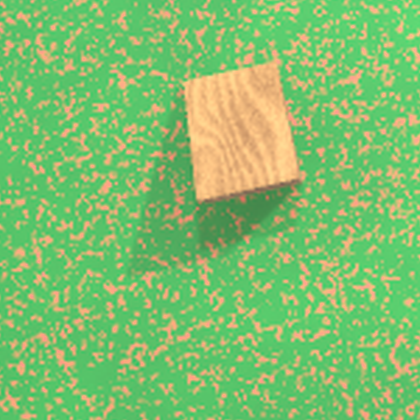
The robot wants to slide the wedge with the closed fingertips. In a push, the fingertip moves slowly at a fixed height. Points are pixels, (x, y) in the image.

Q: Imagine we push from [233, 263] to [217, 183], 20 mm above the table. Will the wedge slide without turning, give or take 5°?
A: No
